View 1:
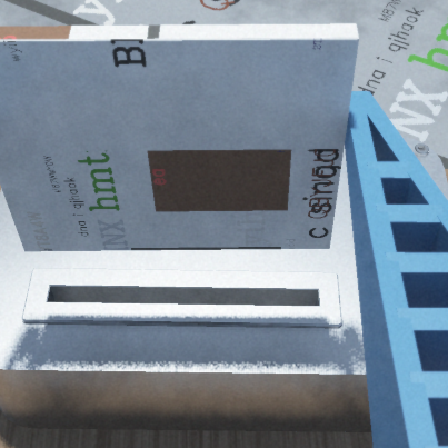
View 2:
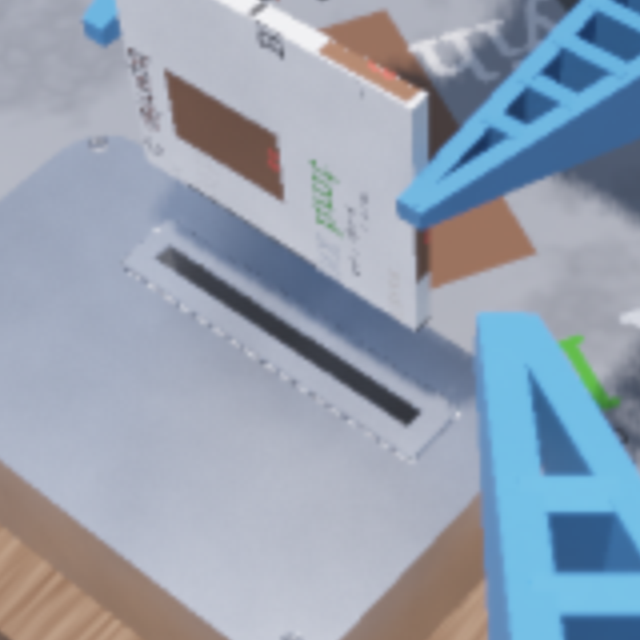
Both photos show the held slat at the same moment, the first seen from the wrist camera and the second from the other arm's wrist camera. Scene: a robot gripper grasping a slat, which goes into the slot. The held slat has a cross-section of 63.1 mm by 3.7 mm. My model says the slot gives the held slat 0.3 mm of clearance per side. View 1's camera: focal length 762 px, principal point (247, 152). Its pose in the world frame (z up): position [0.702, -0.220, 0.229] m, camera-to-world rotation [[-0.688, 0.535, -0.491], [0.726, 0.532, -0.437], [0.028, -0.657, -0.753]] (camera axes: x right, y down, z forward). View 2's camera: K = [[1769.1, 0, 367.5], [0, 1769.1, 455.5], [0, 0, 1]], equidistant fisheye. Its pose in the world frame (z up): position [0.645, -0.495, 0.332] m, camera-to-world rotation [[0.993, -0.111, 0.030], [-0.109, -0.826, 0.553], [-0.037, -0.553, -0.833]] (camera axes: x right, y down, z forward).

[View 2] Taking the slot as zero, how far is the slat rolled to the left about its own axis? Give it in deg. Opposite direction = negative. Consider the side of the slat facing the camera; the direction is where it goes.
-1

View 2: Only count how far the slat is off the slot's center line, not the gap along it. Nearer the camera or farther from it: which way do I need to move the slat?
Nearer the camera.

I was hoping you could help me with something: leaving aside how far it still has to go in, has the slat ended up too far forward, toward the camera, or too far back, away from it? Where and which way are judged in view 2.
back

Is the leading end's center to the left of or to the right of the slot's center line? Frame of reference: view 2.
right

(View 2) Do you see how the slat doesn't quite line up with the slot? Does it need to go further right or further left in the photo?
It needs to go further left.

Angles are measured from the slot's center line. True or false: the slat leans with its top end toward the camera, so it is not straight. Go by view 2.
True

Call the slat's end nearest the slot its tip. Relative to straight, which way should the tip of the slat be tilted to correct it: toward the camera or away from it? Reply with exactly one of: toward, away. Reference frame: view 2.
toward
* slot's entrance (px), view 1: (184, 295)
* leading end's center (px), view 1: (178, 243)
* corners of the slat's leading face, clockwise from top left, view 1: (28, 237), (328, 234), (329, 249), (24, 252)
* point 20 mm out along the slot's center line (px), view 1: (180, 247)
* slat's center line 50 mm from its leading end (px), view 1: (157, 59)
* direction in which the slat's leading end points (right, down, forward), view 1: [0.00, 0.68, 0.74]
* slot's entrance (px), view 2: (283, 331)
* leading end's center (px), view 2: (282, 235)
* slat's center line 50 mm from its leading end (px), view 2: (259, 35)
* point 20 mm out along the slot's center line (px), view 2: (274, 262)
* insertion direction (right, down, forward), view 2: [0.04, 0.55, 0.83]
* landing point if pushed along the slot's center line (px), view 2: (292, 323)
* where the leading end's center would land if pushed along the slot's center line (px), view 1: (182, 304)
